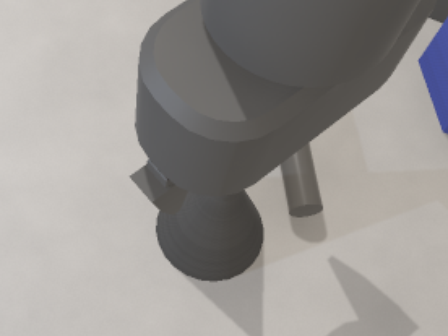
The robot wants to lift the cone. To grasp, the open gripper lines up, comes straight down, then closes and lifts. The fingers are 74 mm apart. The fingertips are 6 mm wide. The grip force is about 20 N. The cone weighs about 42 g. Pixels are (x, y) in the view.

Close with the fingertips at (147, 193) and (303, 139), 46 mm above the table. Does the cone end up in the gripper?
No
